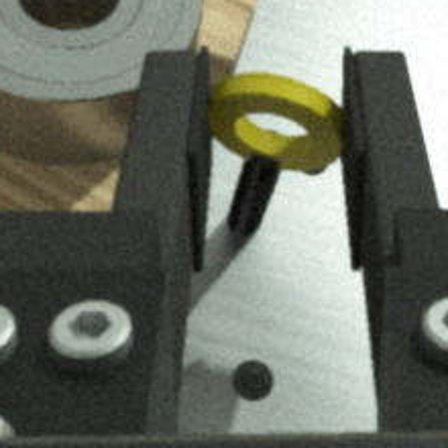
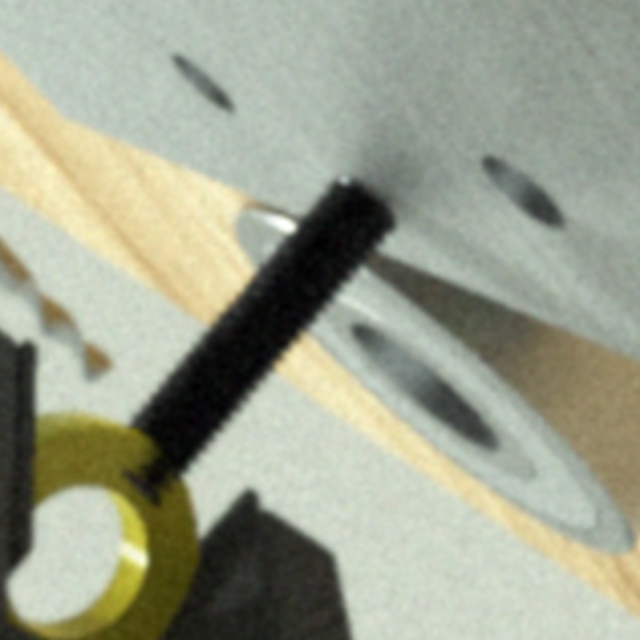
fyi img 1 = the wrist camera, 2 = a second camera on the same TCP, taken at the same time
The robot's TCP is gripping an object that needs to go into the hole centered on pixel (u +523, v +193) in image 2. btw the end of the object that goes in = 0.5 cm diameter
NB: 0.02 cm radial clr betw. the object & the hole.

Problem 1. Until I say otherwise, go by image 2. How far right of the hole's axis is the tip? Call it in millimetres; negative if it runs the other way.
-6.2
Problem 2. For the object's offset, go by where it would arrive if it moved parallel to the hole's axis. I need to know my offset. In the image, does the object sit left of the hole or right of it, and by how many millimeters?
Left of it, 6.2 mm
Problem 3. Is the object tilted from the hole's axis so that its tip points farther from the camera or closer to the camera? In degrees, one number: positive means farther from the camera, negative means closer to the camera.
5
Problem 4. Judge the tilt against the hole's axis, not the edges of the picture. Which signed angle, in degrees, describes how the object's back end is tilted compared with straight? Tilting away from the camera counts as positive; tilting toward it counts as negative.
-5°
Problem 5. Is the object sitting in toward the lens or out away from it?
out
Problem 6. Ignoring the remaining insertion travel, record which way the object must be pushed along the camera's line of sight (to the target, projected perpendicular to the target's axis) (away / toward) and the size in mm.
Toward, 21.6 mm
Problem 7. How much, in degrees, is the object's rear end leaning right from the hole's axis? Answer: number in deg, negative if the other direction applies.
1
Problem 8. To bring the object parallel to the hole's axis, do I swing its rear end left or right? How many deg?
Left, 1°
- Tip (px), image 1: [243, 221]
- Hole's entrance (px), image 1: [253, 380]
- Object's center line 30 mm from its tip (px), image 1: [279, 117]
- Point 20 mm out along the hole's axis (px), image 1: [276, 316]
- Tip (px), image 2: [366, 201]
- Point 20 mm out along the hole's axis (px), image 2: [262, 492]
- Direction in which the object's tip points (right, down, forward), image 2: [0.64, -0.75, 0.15]
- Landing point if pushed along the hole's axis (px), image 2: [372, 195]
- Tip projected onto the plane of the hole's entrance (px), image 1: [243, 222]
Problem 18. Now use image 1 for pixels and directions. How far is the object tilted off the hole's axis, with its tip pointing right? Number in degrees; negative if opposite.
-2
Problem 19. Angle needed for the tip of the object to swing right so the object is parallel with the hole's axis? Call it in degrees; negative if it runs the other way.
2
